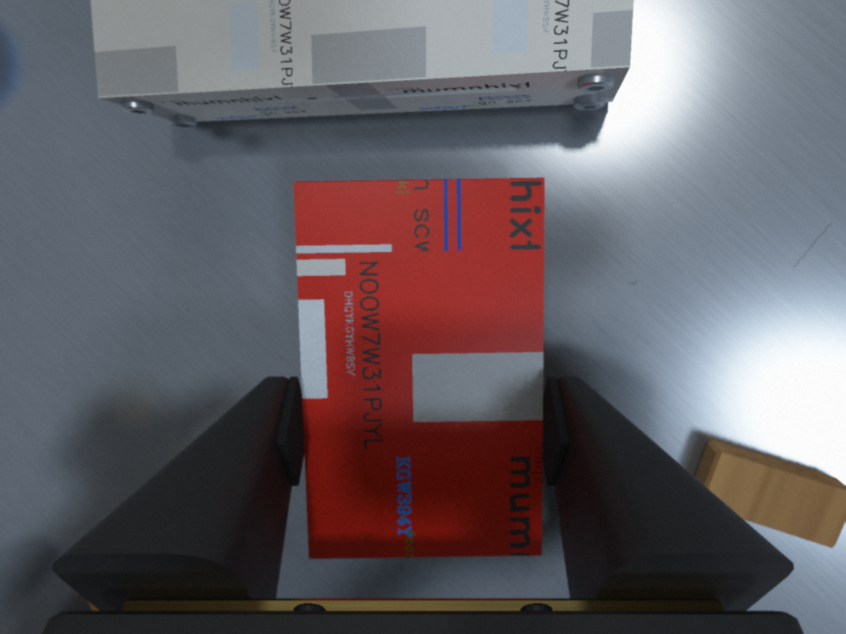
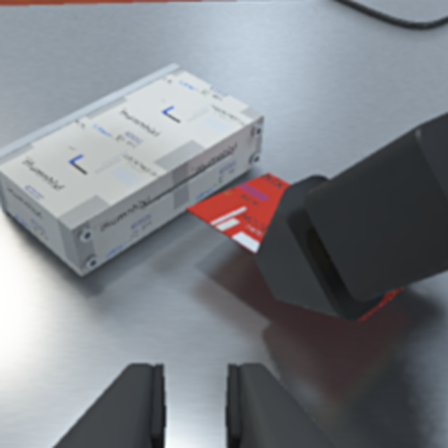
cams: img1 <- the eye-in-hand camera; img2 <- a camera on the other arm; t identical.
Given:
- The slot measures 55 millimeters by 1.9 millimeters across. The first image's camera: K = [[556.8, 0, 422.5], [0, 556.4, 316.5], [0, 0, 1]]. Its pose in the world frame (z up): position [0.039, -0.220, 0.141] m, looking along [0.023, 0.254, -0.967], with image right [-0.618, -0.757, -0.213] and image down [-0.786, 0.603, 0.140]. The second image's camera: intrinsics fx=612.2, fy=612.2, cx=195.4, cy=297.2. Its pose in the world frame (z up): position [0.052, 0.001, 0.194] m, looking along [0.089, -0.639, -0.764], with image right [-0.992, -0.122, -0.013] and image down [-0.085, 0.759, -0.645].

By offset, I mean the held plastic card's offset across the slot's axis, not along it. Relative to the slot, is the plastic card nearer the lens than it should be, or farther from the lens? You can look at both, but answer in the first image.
Nearer
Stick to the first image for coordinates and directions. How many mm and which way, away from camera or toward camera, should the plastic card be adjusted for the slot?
2.4 mm away from the camera.
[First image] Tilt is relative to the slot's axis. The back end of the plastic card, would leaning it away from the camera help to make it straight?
Yes
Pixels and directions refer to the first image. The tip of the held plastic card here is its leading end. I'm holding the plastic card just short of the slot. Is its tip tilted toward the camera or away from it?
Away from the camera.
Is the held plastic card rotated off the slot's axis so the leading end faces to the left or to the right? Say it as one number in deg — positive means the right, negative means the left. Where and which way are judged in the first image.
-1.0
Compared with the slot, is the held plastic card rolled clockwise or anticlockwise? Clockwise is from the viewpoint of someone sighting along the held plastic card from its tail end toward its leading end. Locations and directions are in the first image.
clockwise
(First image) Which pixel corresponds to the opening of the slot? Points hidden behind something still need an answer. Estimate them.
(385, 95)
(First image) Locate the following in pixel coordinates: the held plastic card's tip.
(418, 179)
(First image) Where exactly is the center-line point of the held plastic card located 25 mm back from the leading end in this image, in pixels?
(420, 295)
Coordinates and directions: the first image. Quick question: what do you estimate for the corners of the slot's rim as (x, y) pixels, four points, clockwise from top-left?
(267, 101), (512, 88), (512, 90), (271, 103)
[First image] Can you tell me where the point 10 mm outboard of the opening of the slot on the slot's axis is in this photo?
(385, 144)
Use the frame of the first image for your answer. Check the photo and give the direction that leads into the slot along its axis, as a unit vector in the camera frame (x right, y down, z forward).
[0.00, -0.99, -0.14]
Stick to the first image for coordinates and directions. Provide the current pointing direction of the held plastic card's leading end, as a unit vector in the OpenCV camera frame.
[-0.02, -0.99, -0.11]
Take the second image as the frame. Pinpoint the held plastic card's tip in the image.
(229, 189)
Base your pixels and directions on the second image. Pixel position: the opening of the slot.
(188, 179)
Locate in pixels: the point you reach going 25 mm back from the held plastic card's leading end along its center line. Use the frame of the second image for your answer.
(273, 215)
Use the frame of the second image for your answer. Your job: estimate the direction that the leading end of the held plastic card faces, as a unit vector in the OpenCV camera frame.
[-0.71, -0.51, 0.49]
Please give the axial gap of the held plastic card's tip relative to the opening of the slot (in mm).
17.8
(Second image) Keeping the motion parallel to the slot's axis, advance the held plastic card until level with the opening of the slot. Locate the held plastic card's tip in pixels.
(201, 171)
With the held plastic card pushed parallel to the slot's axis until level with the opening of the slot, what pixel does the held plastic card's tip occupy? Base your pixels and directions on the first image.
(419, 93)
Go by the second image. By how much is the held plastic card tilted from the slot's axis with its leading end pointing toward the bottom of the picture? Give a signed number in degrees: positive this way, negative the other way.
2.2
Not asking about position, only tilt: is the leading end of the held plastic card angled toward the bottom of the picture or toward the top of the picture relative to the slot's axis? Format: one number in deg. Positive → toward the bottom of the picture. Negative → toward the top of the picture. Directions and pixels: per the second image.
2.2
